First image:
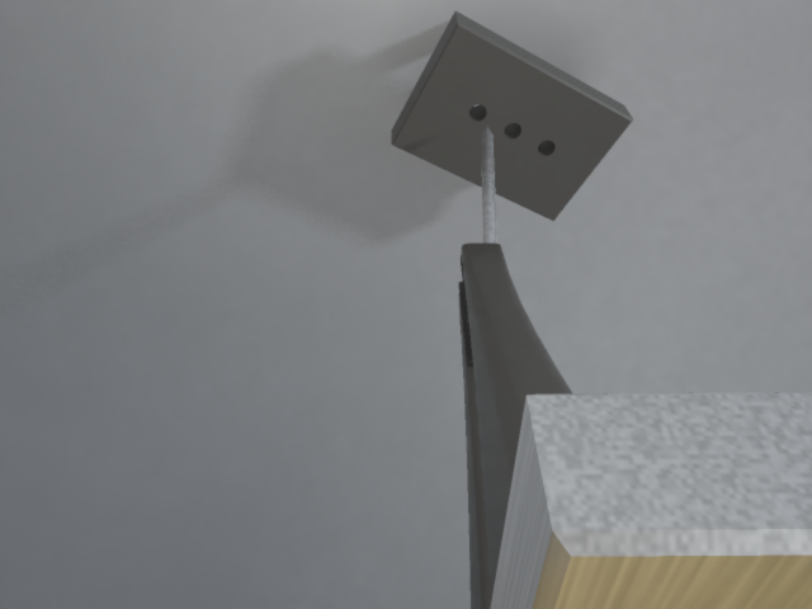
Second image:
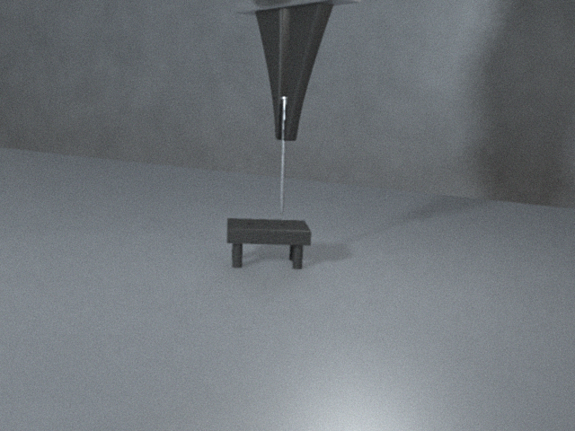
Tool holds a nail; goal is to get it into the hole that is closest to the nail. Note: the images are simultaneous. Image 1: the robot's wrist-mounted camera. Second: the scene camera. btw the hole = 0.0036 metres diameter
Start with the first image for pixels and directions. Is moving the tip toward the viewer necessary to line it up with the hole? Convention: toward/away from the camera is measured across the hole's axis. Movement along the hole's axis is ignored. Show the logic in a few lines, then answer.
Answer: The first image: tip at (486, 126), hole at (477, 113)
The second image: tip at (281, 215), hole at (284, 224)
Let g be the gap along the axis, d the offset away from the first image's camera, and s the offset to the right in the first image
s ≈ 1.1 mm
In the first image it looks 2.9 mm out along the axis: 0.41 g + 0.91 d - 0.01 s = 2.9
In the second image it looks 4.7 mm out along the axis: 0.98 g + 0.13 d - 0.15 s = 4.7
Solving: g = 4.8 mm, d = 1.0 mm
=> Yes
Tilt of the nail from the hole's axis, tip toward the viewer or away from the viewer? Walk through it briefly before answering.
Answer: Tip at (486, 126)
30 mm back along its center line: (489, 227)
If it were straight, that would be at (504, 207)
The difference has a component of 17.4 px away from the viewer
At about 5.11 px/mm, that's 17.4 / 5.11 = 3.4 mm
Its rear end leans asin(3.4 / 30) = 7° that way, so its tip points toward the viewer
=> Toward
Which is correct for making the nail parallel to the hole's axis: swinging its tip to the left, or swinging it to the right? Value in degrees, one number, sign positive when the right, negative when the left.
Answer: -6
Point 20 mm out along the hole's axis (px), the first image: (487, 160)
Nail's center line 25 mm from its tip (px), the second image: (283, 167)
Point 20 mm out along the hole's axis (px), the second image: (286, 186)
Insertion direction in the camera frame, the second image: [-0.05, 0.98, 0.17]
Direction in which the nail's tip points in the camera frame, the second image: [-0.03, 1.00, 0.02]
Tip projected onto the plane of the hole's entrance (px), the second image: (281, 224)
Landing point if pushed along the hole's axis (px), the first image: (484, 116)
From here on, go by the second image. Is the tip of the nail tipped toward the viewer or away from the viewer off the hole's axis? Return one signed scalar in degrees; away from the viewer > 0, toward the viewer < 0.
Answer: -9
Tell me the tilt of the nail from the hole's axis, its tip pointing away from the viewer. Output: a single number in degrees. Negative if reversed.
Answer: -9
